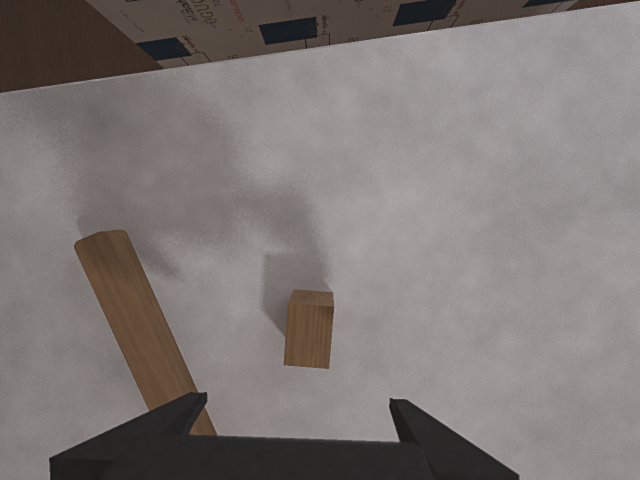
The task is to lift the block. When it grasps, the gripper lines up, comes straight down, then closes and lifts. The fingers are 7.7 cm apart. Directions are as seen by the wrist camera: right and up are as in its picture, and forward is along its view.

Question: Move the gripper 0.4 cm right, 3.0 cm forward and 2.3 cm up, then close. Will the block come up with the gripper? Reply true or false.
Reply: true

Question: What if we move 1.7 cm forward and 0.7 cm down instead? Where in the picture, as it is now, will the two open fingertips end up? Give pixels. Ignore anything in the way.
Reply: (219, 394) and (381, 400)

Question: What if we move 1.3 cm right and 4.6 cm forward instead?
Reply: (258, 358) and (396, 363)
